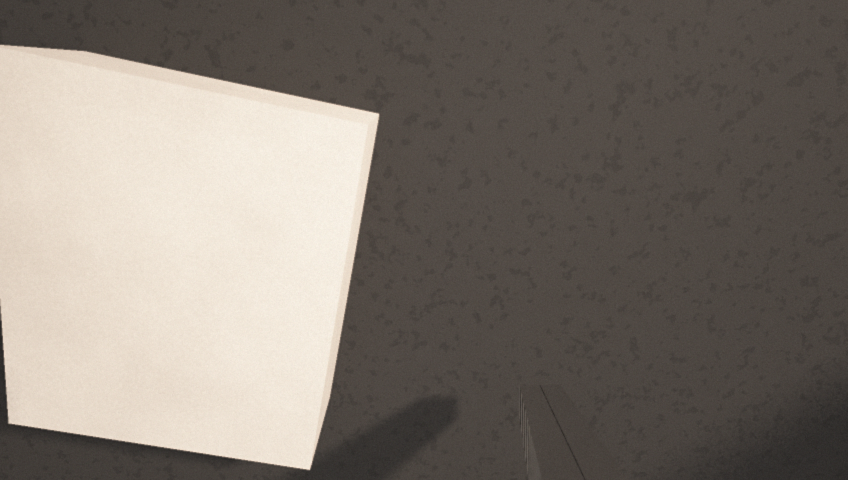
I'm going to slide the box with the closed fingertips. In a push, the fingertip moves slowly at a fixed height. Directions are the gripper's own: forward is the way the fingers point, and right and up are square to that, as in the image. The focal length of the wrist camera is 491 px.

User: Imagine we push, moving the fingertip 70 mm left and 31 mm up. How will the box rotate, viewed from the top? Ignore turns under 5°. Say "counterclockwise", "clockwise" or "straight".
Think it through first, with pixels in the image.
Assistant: The push goes from (538, 396) to (252, 301).
In the image, it goes mostly left.
The center of mass is at (199, 264). Projected to the push's height, it's at (186, 275).
The push's line passes through the center of mass.
Pushing left, through the center of mass, slides it with almost no turn.
Answer: straight

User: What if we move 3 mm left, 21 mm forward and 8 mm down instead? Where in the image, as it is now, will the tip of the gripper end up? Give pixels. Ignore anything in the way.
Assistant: (513, 375)
